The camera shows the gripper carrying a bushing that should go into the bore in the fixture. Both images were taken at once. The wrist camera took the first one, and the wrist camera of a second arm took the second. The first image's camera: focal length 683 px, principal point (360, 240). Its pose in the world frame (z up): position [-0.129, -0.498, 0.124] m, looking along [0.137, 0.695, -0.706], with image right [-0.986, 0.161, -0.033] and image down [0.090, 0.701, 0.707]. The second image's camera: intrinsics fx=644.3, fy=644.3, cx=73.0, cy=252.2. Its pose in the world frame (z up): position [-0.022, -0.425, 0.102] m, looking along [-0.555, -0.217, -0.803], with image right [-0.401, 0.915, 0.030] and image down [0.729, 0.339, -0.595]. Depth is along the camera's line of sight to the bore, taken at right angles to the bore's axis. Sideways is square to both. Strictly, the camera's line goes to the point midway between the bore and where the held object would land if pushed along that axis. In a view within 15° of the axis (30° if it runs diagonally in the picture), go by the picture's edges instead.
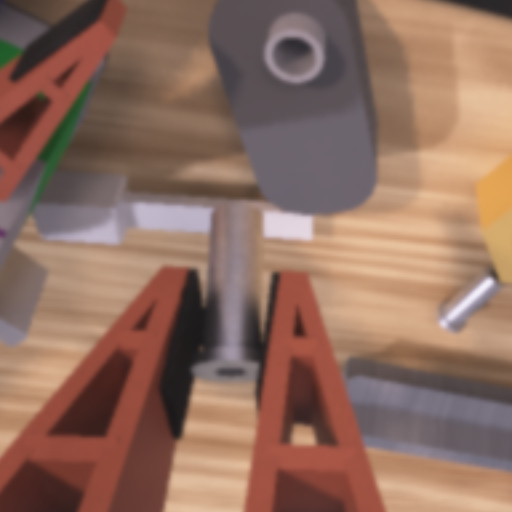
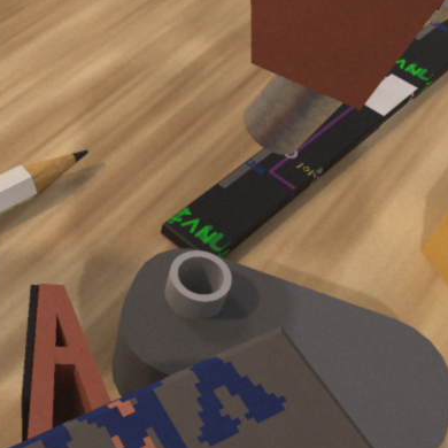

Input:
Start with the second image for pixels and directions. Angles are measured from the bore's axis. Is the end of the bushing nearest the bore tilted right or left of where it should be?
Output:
left
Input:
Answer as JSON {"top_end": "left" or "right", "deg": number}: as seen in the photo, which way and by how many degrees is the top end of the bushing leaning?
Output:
{"top_end": "right", "deg": 18}
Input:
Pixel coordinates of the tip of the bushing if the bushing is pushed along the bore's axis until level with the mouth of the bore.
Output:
(207, 303)
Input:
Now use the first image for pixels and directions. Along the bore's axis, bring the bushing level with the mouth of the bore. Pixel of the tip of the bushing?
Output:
(271, 72)
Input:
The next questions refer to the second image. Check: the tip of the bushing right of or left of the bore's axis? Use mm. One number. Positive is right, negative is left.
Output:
2.9
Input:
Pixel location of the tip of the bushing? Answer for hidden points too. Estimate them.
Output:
(271, 128)
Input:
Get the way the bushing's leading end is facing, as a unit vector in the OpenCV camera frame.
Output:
[-0.32, 0.48, 0.82]
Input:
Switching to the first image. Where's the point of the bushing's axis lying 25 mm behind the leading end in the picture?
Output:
(231, 362)
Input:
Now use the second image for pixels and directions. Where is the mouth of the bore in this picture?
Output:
(200, 275)
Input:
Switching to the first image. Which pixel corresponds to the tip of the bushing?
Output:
(237, 216)
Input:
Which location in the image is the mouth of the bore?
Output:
(294, 56)
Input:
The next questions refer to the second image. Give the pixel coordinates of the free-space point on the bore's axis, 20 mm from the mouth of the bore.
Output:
(222, 209)
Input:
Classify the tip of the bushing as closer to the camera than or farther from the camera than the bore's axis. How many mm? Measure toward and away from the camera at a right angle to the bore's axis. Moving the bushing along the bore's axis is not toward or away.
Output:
closer, 5.8 mm
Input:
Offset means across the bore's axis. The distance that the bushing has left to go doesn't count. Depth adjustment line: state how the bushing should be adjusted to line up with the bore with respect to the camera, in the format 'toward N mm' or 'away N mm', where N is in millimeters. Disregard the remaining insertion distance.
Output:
away 5.8 mm
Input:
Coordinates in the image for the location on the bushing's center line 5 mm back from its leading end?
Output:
(293, 104)
